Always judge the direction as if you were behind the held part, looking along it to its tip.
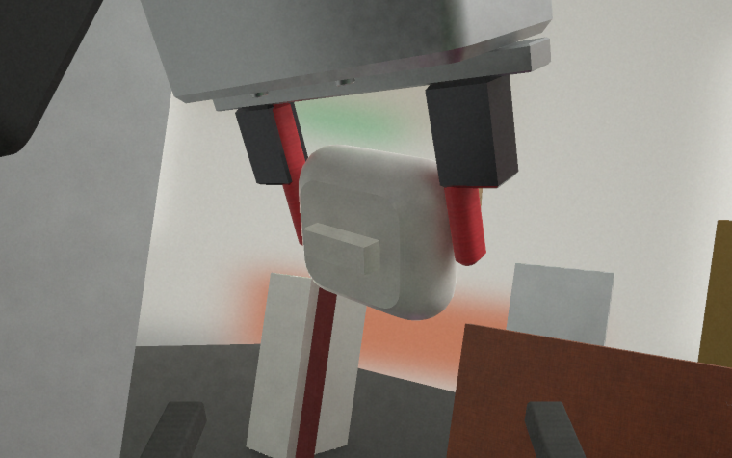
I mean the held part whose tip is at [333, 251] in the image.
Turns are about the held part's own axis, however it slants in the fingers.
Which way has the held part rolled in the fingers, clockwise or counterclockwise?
Counterclockwise
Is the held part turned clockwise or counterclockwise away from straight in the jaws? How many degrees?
Counterclockwise, 9.1°
